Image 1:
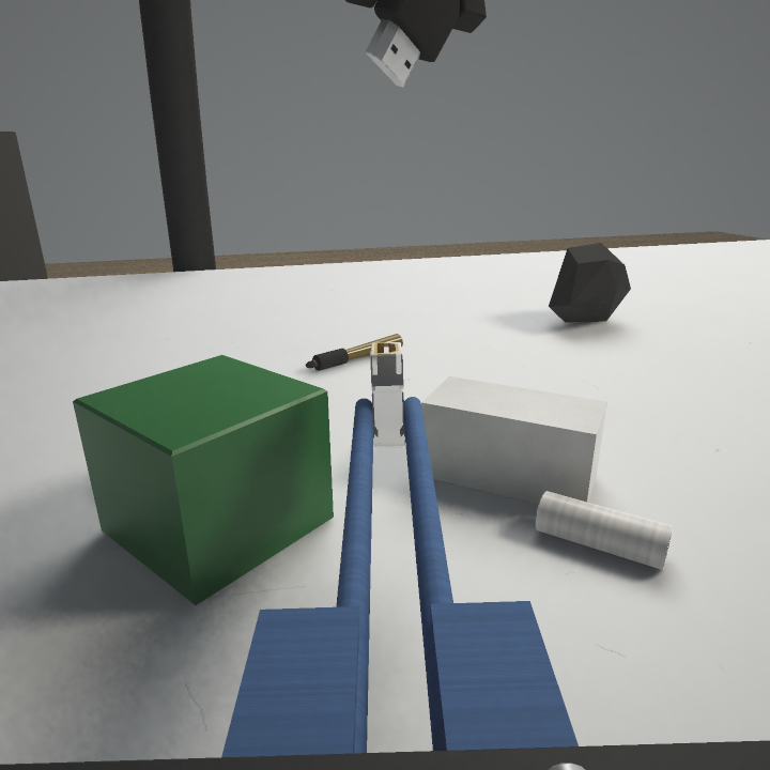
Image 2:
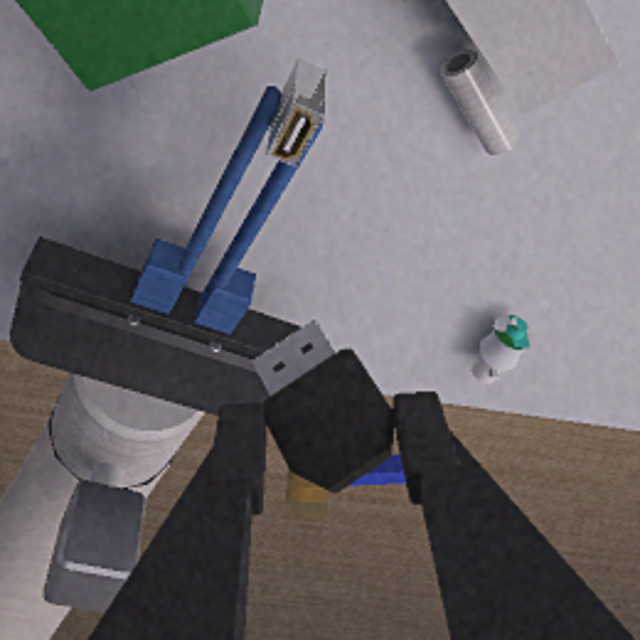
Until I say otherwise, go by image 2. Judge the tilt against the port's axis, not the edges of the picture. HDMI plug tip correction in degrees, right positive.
30
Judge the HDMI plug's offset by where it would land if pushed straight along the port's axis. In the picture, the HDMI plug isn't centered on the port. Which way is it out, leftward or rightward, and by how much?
Rightward, 2 mm
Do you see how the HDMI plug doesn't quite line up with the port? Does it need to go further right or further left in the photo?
It needs to go further left.
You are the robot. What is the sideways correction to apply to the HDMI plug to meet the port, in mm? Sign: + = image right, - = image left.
-2 mm
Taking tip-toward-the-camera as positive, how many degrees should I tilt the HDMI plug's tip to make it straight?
-9 degrees
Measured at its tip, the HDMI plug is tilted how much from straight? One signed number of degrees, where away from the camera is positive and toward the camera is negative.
-9°
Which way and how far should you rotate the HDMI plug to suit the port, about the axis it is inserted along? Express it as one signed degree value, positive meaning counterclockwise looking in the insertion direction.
+42°
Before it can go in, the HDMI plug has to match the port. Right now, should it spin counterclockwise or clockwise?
counterclockwise
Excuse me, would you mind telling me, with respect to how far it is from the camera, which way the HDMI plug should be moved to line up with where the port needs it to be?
Nearer the camera
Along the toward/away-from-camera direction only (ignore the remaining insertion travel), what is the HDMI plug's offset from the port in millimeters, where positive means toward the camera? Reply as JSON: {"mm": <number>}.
{"mm": -2}
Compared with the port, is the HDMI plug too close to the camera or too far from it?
Too far
